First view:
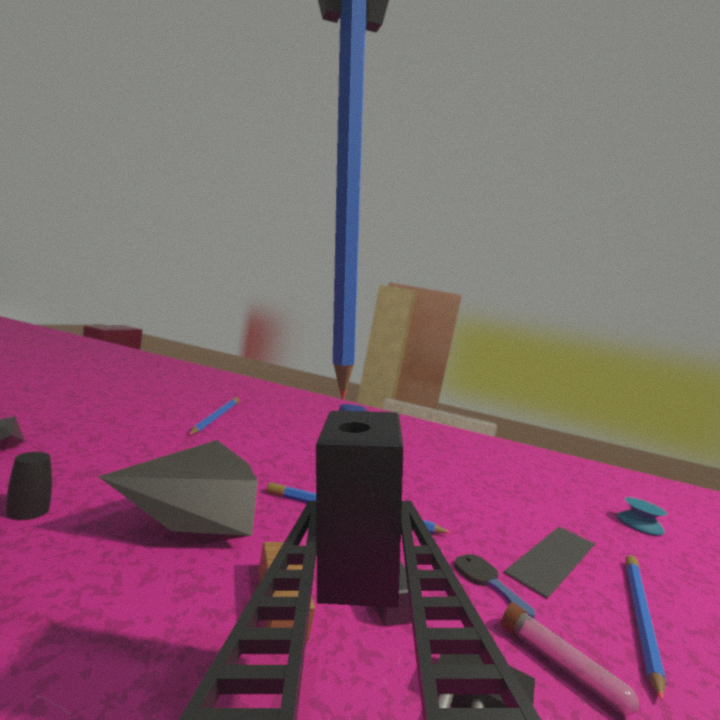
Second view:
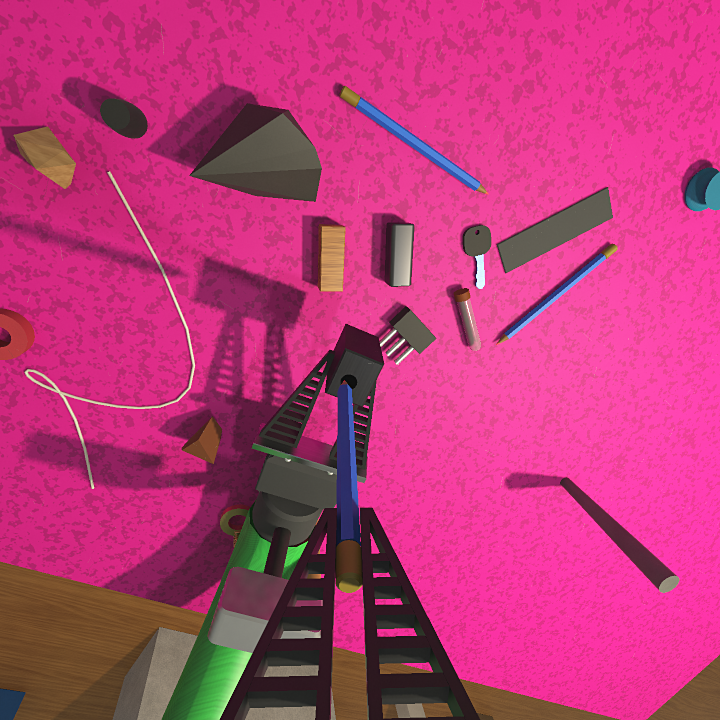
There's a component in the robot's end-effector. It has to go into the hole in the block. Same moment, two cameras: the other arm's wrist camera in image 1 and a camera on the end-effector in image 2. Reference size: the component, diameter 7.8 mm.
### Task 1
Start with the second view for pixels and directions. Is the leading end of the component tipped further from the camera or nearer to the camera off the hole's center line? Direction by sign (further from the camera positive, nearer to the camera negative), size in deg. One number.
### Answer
-1.2
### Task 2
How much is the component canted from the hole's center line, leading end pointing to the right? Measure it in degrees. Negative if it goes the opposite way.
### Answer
-1.0
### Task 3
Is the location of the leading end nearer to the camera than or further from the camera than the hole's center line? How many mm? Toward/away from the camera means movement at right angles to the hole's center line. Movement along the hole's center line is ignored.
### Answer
nearer, 4.6 mm
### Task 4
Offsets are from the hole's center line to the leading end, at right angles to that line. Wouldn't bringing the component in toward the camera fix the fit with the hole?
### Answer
No
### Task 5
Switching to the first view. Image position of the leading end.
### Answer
[342, 399]
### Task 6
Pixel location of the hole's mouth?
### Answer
[354, 427]
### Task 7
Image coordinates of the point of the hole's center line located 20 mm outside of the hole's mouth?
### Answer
[355, 365]
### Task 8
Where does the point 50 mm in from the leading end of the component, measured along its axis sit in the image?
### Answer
[347, 239]
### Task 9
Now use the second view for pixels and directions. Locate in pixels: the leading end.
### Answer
[344, 380]
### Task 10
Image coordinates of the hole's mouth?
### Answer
[348, 382]
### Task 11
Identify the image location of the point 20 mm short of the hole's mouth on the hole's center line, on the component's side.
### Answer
[348, 396]
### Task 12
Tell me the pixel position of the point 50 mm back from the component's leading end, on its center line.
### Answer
[345, 425]
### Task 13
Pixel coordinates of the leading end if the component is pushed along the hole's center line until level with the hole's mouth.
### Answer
[344, 375]
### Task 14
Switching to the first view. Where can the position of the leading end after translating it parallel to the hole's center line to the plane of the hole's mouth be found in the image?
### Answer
[342, 423]
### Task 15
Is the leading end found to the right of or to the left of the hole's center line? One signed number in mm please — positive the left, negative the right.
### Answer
3.9
